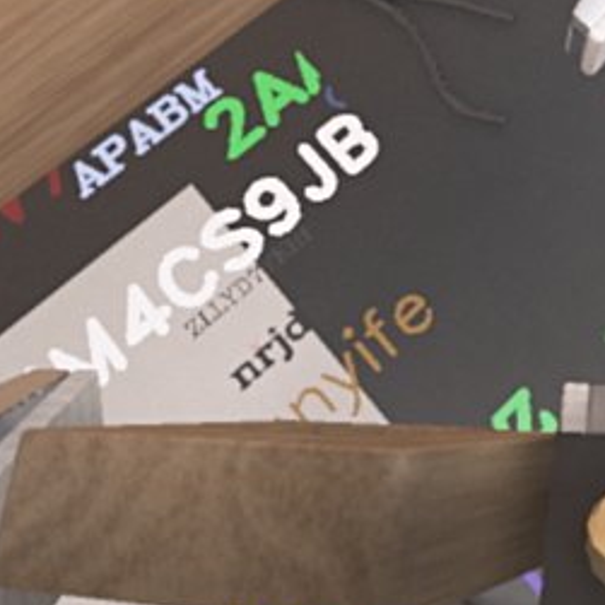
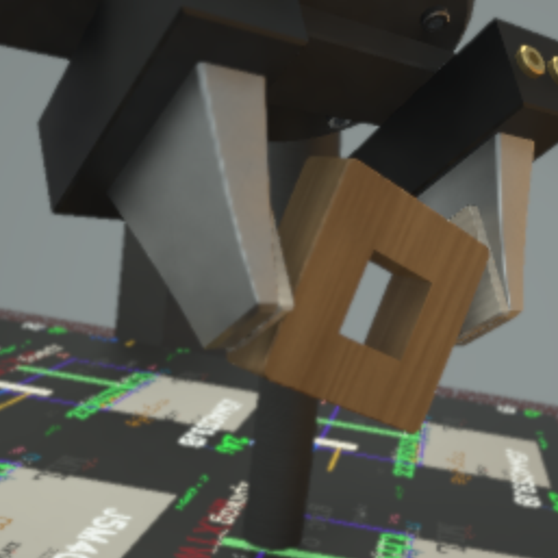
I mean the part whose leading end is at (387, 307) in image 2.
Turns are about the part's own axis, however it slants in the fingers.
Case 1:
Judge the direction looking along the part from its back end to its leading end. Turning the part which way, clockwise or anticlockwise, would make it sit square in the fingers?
clockwise

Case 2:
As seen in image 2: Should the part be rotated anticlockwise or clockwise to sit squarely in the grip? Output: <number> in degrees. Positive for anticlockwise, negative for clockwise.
+20
